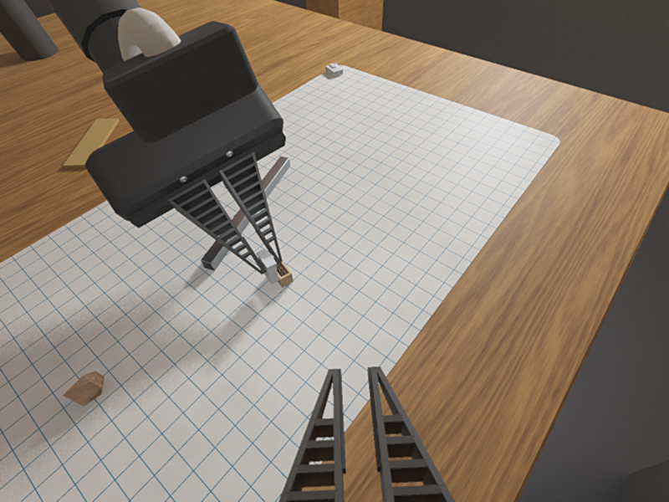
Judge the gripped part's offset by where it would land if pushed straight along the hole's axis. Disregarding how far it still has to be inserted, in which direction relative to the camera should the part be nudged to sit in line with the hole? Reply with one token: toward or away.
away
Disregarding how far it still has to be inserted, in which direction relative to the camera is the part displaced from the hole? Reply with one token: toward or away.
toward
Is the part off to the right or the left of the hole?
It's off to the left.
